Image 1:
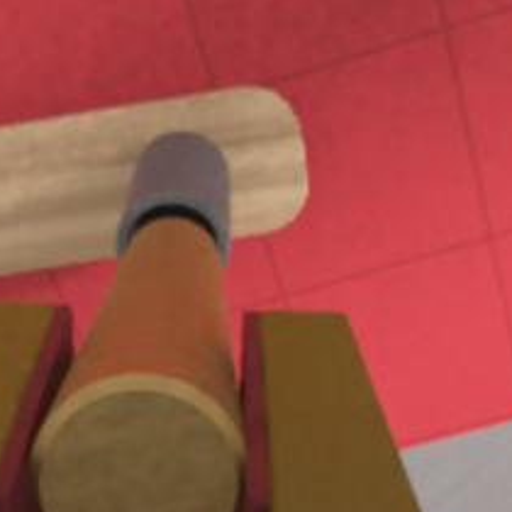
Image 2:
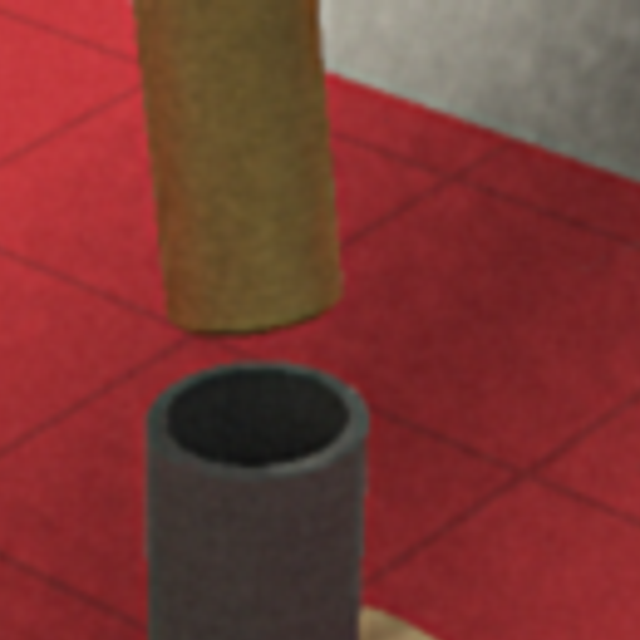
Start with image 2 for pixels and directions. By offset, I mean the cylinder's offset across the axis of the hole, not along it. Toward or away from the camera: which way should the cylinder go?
Toward the camera

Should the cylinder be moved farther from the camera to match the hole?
No

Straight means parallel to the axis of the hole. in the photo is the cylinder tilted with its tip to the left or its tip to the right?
right

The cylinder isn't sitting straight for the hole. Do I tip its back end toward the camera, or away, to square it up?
Toward

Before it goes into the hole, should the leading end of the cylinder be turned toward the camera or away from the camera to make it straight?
away

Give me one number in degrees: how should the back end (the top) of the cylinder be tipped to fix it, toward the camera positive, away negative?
+14°
